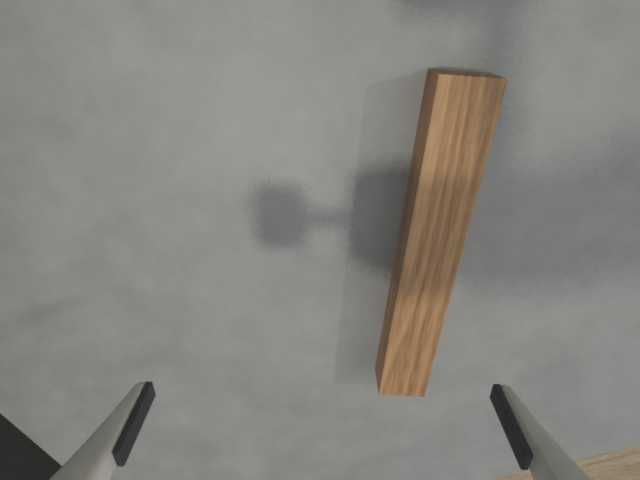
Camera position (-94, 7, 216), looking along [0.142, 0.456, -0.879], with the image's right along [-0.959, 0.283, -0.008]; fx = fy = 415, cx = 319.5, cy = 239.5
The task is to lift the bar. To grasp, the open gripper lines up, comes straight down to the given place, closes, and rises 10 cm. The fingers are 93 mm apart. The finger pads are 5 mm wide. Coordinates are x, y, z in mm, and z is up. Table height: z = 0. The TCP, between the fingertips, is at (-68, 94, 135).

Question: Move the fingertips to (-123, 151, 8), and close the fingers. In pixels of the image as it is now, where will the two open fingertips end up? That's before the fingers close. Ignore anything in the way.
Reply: (360, 266) and (518, 267)

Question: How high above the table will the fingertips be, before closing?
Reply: 8 mm

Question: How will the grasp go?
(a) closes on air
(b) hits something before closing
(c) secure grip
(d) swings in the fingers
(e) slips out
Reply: c
